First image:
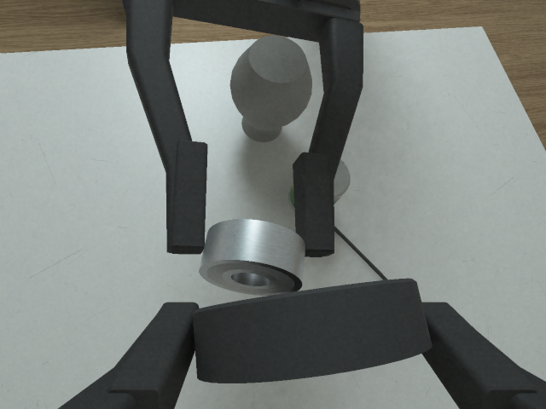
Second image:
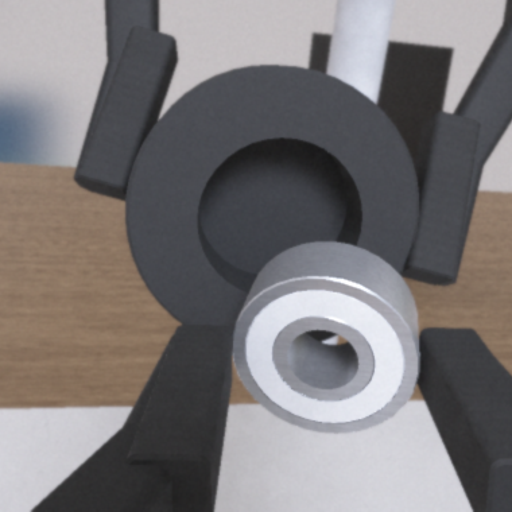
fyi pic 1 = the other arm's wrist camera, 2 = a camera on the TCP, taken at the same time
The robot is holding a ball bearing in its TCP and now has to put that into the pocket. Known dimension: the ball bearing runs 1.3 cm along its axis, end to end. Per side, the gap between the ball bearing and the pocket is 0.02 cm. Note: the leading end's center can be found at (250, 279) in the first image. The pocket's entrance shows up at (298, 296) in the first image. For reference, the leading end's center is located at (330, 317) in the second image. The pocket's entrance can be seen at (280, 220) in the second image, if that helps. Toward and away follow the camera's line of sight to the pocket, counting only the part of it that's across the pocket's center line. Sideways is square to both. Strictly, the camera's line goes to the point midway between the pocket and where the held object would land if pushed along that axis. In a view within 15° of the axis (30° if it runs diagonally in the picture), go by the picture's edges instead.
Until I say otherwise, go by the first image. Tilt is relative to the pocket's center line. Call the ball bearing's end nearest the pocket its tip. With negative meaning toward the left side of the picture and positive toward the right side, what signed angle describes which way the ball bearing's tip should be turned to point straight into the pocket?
+14°
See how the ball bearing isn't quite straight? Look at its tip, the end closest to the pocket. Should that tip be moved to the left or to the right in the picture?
Right
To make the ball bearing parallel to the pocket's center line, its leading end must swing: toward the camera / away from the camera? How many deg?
away, 14 degrees
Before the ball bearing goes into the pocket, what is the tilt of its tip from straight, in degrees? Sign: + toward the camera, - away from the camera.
+14°
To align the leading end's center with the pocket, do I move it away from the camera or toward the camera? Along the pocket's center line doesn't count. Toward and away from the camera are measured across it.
toward
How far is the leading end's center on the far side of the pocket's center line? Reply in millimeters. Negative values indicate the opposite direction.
14.8
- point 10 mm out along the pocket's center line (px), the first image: (293, 260)
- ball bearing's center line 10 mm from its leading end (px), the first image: (254, 251)
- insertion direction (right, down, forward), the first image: [0.14, 0.95, -0.28]
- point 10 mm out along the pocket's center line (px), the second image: (287, 234)
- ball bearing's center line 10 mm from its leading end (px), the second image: (324, 348)
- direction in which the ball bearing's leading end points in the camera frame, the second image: [0.20, -0.36, 0.91]
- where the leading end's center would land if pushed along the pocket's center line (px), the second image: (323, 301)
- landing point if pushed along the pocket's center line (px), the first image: (253, 304)
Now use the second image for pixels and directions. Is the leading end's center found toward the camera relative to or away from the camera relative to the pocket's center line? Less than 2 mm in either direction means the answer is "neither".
away
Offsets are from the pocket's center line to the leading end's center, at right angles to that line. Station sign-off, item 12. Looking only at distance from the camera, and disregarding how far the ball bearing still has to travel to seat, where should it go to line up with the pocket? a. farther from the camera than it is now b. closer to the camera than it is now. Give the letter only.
b
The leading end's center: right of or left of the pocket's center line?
right
